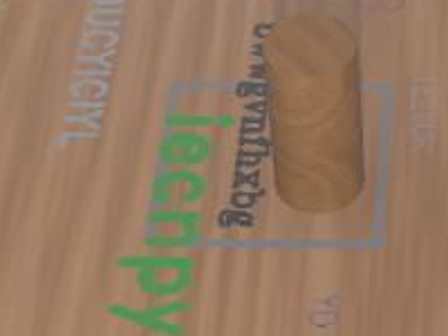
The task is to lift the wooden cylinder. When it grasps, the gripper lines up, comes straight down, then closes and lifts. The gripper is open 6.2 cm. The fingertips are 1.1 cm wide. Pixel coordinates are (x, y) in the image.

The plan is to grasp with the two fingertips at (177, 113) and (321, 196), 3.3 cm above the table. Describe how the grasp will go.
The fingers miss it, and close on air.
